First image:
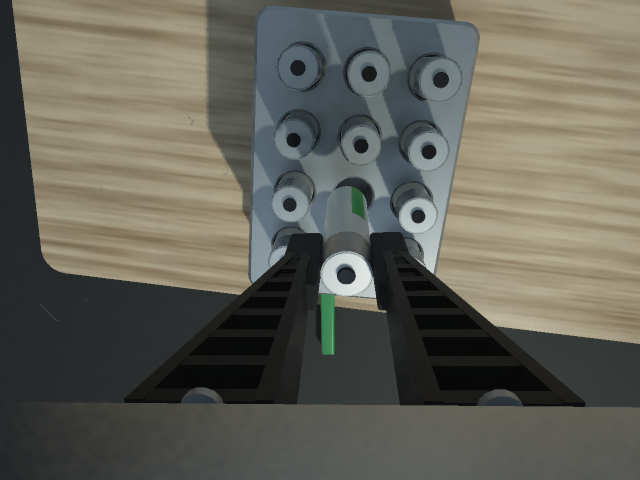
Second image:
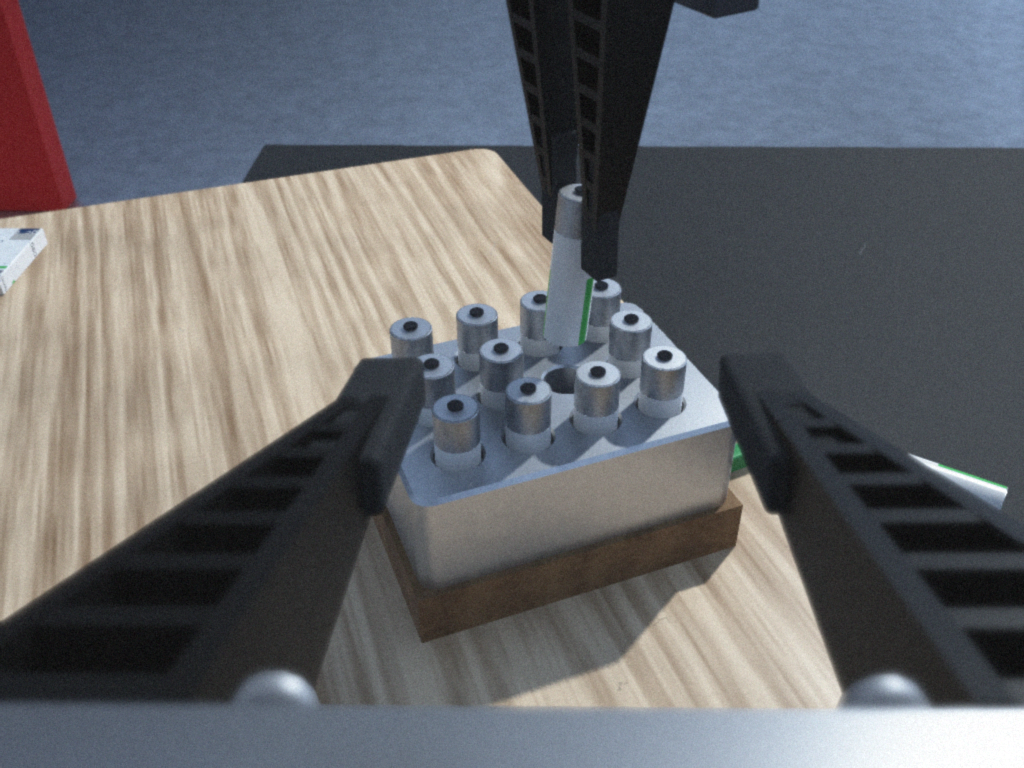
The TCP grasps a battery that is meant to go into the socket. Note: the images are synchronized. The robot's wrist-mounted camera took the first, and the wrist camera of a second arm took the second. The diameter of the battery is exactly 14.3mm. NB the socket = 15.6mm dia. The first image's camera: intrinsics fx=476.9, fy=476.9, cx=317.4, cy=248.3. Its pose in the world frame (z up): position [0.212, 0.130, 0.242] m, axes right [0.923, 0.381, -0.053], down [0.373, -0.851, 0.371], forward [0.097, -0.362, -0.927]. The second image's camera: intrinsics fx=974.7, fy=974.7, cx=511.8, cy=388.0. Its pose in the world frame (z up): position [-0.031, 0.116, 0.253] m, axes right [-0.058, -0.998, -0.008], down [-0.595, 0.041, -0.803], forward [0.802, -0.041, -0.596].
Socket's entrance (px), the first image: [353, 196]
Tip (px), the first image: [346, 204]
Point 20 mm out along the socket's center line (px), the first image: [354, 211]
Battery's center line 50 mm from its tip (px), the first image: [346, 274]
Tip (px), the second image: [564, 336]
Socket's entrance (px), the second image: [566, 379]
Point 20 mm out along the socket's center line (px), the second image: [567, 329]
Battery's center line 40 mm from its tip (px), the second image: [578, 223]
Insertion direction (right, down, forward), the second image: [0.01, 0.80, 0.60]
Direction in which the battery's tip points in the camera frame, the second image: [-0.08, 0.82, 0.56]
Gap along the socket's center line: 19.9 mm
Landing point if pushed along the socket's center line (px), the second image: [563, 385]
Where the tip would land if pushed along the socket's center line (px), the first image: [346, 190]
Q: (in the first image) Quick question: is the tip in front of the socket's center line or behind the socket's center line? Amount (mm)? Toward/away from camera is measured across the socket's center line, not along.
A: In front, 2.8 mm
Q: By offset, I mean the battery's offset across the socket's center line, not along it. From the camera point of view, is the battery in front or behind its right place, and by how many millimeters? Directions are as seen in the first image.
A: In front, 2.8 mm
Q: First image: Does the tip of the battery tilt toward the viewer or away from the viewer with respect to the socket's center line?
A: Toward
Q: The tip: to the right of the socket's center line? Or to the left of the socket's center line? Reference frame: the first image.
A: Left
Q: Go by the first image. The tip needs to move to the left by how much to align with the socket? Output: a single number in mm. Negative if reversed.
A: -2.5
